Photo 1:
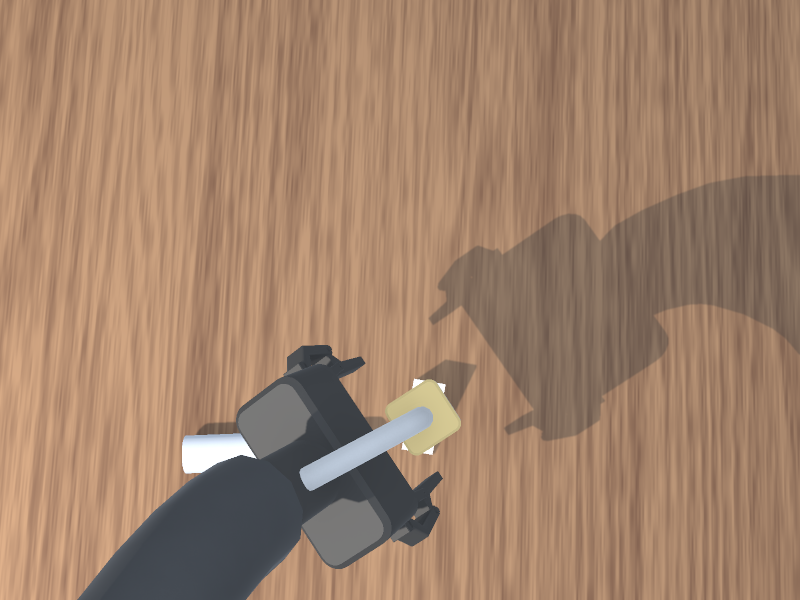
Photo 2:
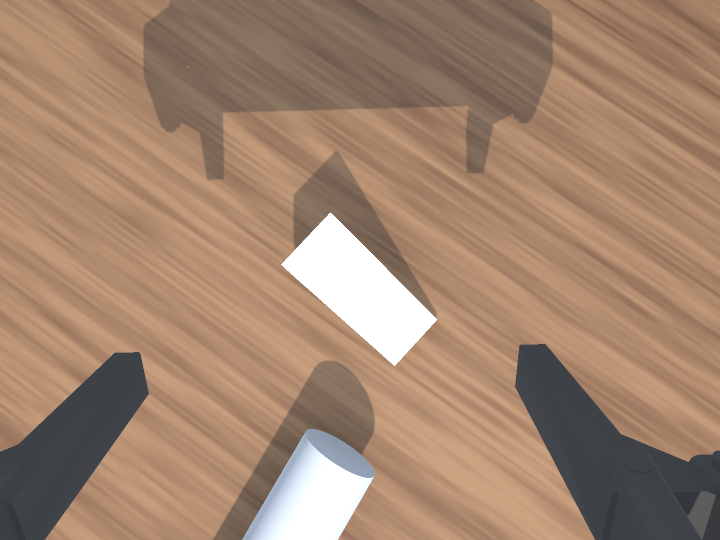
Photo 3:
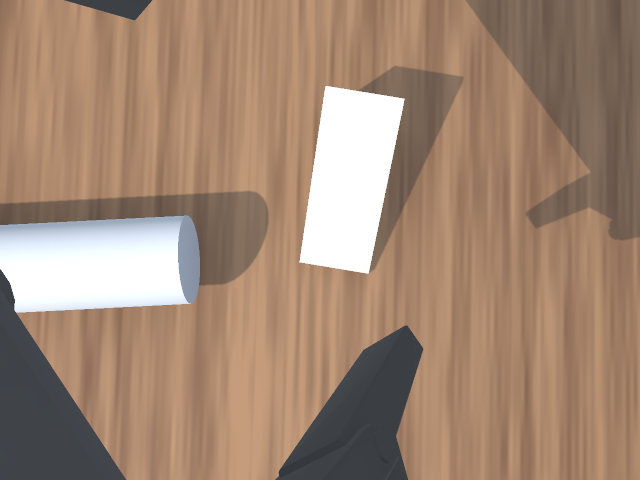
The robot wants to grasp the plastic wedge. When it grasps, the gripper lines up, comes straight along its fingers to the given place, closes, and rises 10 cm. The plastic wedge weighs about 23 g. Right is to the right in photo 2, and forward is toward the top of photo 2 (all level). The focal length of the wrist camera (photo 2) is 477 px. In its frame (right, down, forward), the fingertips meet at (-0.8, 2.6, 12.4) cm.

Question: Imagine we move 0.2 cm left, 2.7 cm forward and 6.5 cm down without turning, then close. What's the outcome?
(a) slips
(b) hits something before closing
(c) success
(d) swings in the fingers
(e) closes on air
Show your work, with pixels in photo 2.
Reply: Open fingertips: (217, 283) and (459, 278)
Their height above the table: 0.9 cm
Way in: clear.
The fingers overlap it by 1.6 cm from their tips.
Width at the pads: 4.3 cm
Once gripped, the pads press on it about 5° from head-on.
Weight: about 23 g
Center of mass: (350, 280)
The pads can hold that.
Answer: c

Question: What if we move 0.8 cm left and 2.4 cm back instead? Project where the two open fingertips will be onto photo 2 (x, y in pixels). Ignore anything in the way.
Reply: (108, 469) and (486, 463)

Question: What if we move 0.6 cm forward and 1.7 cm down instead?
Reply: (172, 346) and (498, 339)
